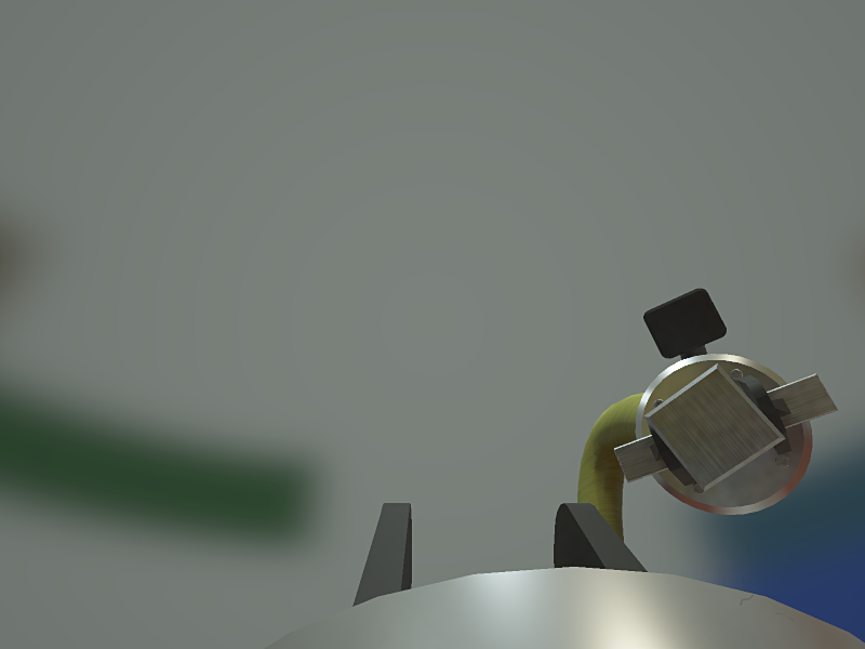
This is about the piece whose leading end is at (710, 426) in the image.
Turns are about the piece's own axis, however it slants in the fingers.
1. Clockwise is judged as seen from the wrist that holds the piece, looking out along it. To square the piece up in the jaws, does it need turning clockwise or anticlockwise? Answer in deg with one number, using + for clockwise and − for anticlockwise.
-14
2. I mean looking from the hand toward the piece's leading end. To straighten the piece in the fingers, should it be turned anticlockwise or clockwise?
Anticlockwise
